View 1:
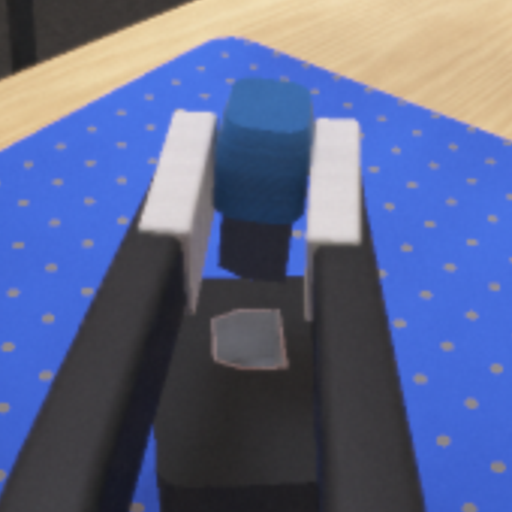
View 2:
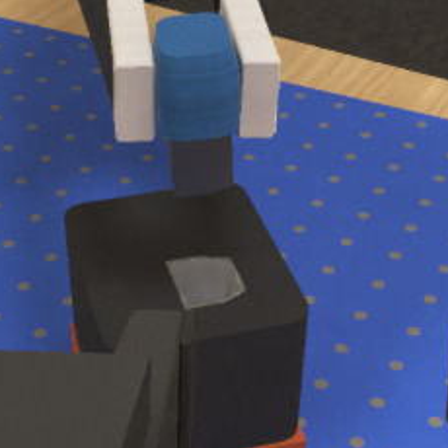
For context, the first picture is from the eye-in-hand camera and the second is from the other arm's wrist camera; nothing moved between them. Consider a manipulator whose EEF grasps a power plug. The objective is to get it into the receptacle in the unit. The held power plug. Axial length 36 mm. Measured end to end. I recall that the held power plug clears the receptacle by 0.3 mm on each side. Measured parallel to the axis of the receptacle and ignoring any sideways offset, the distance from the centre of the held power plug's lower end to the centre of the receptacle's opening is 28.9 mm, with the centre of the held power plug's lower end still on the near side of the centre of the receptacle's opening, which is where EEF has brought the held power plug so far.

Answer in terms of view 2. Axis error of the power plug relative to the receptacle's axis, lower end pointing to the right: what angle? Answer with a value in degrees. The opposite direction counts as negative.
3
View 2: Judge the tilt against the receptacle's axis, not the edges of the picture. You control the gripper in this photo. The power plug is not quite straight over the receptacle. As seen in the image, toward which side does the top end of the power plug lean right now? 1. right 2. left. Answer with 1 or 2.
2
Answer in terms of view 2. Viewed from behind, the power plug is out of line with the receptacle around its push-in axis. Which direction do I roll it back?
Counterclockwise
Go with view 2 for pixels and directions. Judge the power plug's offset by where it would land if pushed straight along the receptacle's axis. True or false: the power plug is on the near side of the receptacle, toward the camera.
False
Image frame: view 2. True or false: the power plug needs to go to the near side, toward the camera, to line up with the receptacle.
True
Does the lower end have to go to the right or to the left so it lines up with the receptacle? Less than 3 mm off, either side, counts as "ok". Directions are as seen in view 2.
ok
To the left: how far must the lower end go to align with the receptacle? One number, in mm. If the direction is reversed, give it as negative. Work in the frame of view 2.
-2
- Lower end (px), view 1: (254, 253)
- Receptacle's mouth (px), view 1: (248, 338)
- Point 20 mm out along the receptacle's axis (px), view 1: (249, 273)
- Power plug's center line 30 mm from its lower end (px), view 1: (266, 130)
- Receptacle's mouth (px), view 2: (206, 279)
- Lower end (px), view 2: (200, 173)
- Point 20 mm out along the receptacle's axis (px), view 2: (207, 214)
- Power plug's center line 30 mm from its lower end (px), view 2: (194, 58)
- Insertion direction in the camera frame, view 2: [0.01, 0.75, 0.66]
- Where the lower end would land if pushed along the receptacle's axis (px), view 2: (200, 270)
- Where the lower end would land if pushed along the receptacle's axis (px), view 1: (252, 350)
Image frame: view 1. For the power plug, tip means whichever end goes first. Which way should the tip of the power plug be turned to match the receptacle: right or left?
Right
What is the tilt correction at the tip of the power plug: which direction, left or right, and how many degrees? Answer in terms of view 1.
Right, 3°
